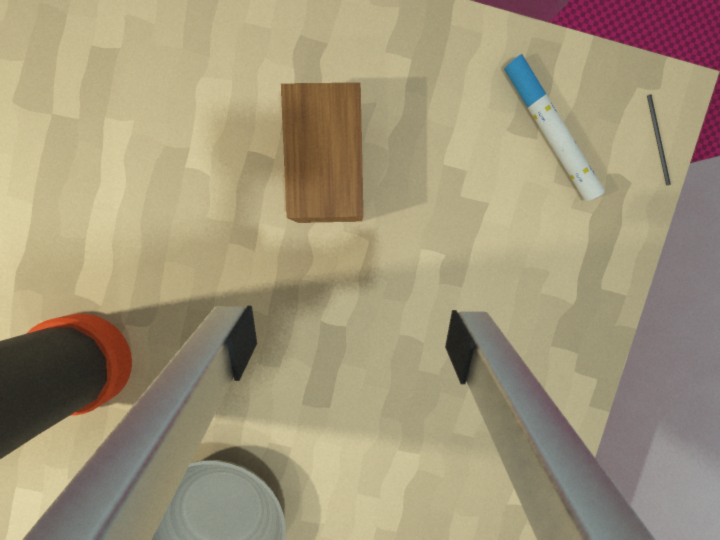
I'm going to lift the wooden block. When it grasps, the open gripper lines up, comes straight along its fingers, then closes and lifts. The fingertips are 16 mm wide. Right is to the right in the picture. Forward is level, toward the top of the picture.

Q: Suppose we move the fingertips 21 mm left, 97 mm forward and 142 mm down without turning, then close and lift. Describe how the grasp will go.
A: It's held firmly, and lifts cleanly.

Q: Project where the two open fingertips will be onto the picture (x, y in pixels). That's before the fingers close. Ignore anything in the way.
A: [284, 159] and [368, 161]

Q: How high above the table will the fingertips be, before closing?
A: 32 mm
